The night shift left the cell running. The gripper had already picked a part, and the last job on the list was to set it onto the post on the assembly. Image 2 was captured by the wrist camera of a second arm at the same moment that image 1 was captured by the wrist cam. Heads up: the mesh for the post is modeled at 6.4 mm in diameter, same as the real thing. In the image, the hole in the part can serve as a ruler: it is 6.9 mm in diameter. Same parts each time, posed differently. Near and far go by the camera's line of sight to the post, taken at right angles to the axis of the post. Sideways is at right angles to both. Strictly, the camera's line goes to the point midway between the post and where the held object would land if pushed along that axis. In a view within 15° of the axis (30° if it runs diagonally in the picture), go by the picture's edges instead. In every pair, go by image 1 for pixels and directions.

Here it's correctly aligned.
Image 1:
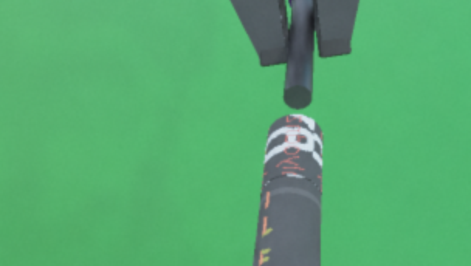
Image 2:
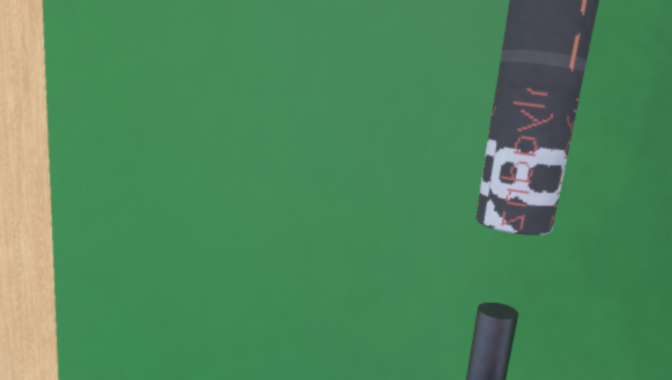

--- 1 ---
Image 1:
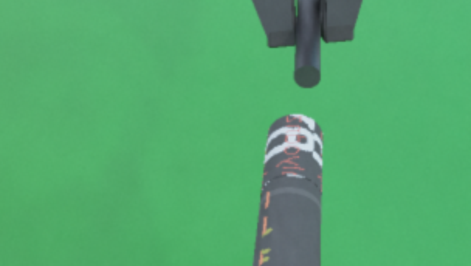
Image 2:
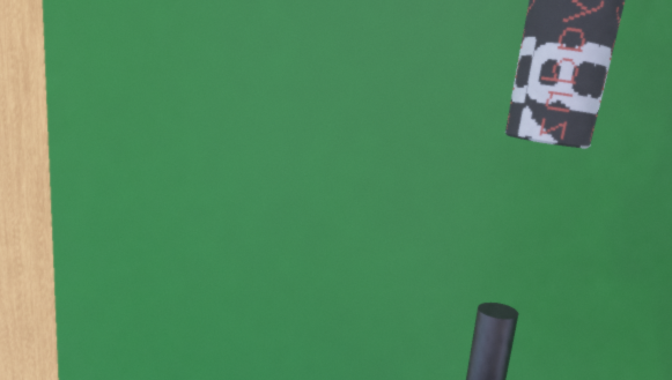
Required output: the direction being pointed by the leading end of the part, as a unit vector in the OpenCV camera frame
[0.11, -0.66, 0.75]

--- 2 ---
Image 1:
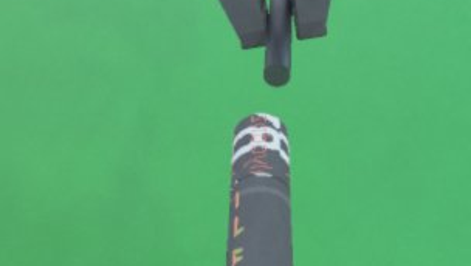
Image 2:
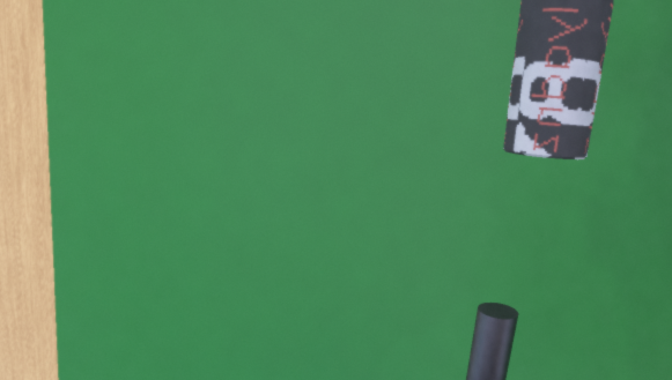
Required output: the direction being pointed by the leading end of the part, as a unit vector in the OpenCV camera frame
[0.04, -0.66, 0.75]

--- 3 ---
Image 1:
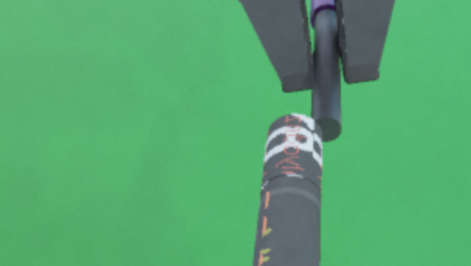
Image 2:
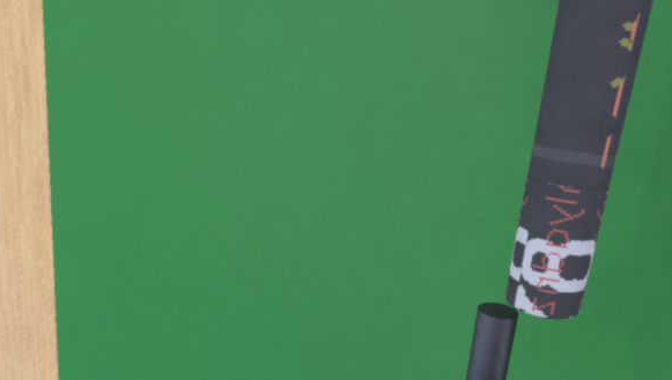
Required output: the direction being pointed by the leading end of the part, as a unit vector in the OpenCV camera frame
[0.11, -0.66, 0.75]

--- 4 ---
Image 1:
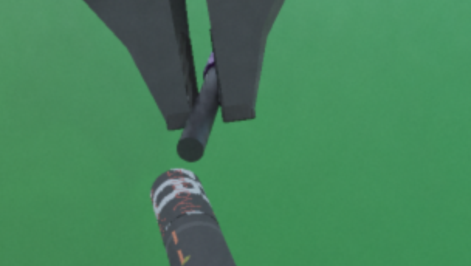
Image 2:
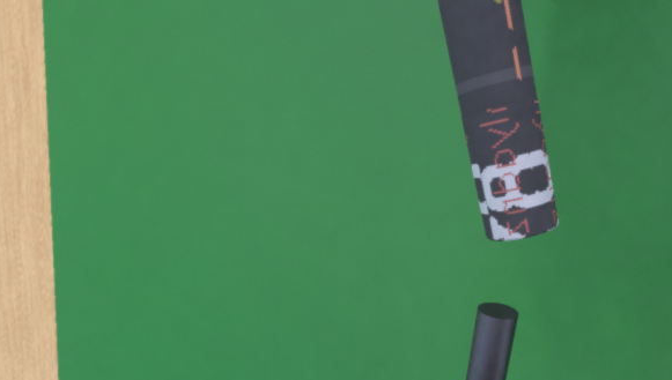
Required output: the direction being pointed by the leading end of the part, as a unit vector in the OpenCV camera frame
[-0.24, -0.45, 0.86]

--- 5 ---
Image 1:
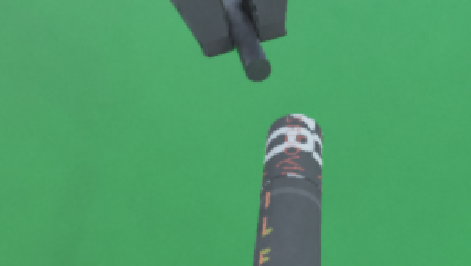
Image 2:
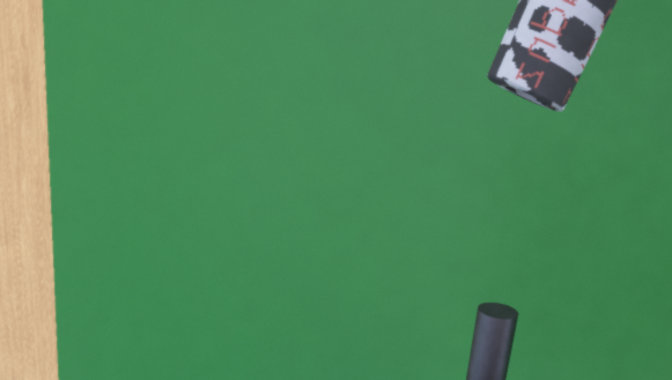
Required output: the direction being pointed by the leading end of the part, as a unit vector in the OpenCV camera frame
[0.11, -0.66, 0.75]
